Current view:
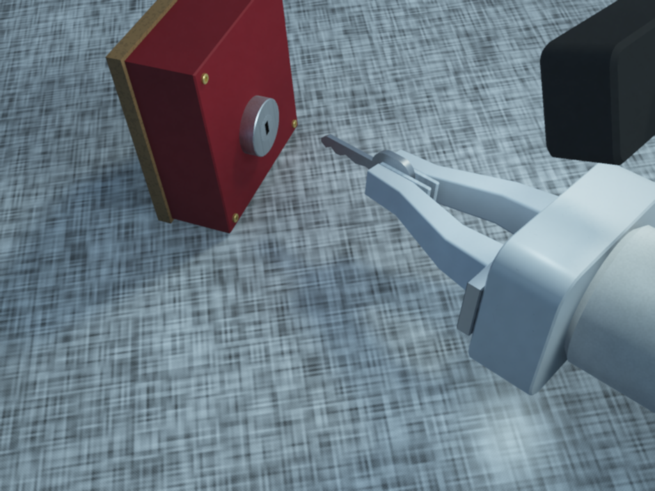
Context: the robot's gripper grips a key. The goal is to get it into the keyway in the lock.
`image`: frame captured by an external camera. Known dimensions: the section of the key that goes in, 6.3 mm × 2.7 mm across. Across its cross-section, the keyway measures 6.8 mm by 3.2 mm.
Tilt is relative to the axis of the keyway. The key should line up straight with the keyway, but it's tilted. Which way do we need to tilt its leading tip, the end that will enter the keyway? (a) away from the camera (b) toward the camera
b

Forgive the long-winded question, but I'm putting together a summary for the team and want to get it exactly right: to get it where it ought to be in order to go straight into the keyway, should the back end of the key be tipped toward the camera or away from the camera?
Away

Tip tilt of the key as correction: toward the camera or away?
As correction, the tip should be tilted 14° toward the camera.

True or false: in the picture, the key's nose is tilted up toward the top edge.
True

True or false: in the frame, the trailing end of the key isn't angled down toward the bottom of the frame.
False

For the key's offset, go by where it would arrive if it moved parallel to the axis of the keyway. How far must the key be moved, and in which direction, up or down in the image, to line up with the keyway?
0.8 mm down

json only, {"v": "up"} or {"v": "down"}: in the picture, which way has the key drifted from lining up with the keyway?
{"v": "up"}
